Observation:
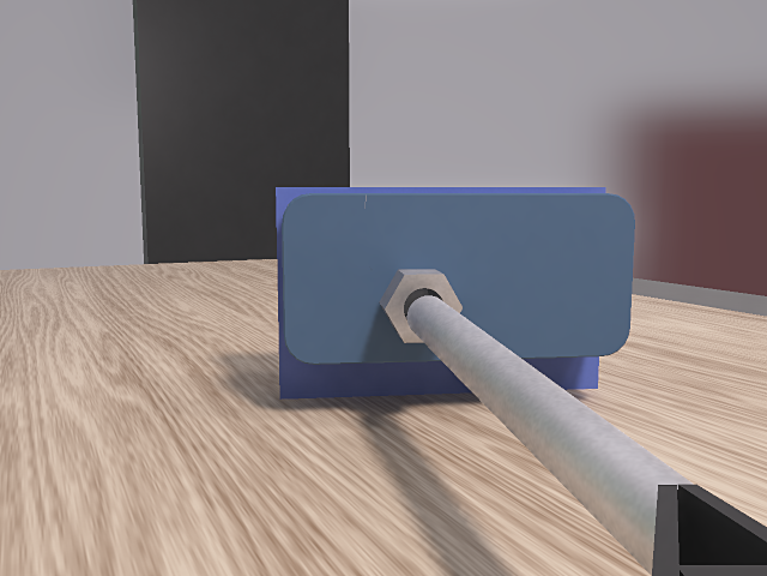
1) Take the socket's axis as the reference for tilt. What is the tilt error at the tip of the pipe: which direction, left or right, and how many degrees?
Left, 4°
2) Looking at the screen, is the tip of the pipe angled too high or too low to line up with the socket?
Too high
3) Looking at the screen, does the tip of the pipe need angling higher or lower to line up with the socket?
Lower
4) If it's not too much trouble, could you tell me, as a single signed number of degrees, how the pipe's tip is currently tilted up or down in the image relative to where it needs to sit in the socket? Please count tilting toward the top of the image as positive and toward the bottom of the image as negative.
+3°
